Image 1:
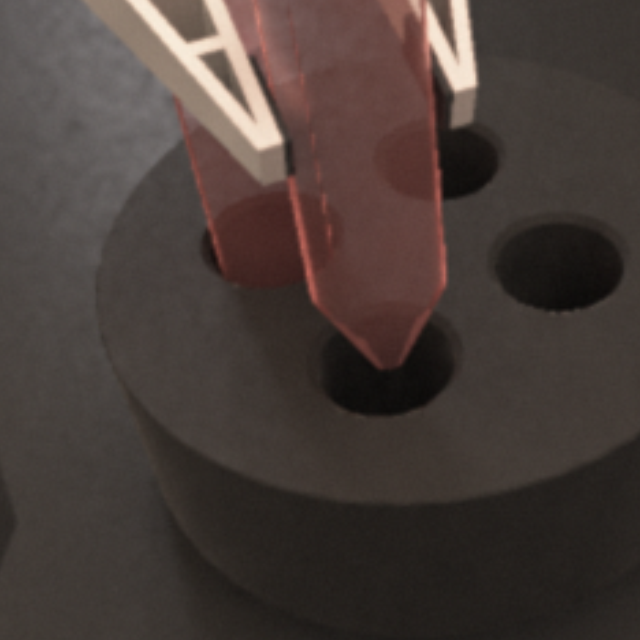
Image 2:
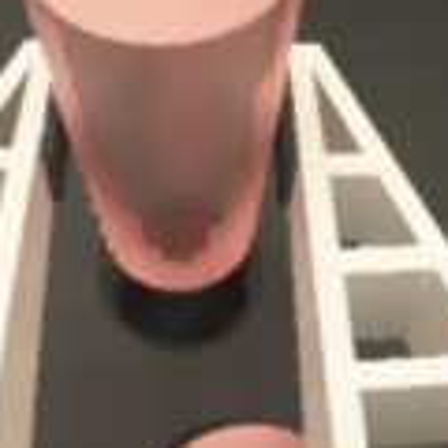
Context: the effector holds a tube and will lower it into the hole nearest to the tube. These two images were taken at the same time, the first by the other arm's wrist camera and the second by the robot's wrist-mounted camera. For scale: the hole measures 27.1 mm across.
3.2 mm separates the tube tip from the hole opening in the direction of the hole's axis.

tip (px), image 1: x=388, y=357
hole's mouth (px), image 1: x=385, y=357
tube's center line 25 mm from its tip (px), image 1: x=376, y=266
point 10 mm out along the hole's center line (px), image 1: x=380, y=322
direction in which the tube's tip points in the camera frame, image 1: [-0.01, 0.67, 0.75]
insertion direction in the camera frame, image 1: [0.01, 0.68, 0.73]
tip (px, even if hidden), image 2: x=180, y=251
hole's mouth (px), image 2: x=179, y=271
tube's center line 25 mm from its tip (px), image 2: x=177, y=209
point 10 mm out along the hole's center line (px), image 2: x=178, y=259
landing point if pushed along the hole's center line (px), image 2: x=180, y=255
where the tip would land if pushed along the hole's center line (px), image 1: x=389, y=368

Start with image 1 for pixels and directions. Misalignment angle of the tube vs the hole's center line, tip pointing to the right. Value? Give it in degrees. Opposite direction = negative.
-1

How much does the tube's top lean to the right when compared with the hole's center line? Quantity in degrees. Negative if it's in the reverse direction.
1

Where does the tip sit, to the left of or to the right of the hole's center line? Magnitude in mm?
right, 0.6 mm

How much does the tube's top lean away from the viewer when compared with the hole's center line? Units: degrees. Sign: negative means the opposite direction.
-1

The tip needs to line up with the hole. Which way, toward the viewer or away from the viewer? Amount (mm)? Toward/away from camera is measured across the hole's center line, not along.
away, 3.0 mm

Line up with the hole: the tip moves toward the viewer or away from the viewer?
away

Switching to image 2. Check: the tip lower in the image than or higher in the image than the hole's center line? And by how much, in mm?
higher, 3.0 mm
